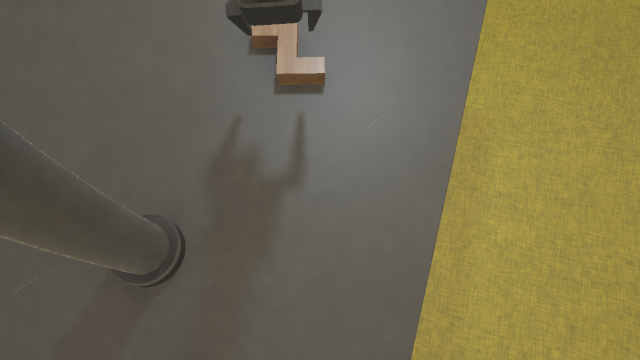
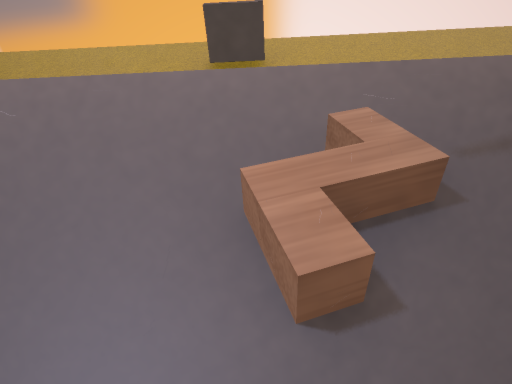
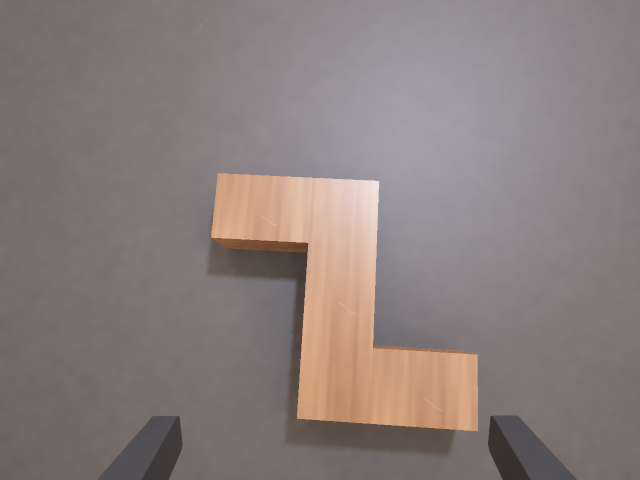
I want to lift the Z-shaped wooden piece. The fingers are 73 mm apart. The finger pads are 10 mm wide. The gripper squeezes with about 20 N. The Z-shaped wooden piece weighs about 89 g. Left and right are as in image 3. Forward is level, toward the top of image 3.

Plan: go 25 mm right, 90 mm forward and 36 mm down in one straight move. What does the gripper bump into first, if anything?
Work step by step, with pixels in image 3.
Path of the gripper's tip: (333, 430) to (402, 135)
Height above the table: 101 mm to 65 mm
Nothing is in the way.
Answer: Nothing
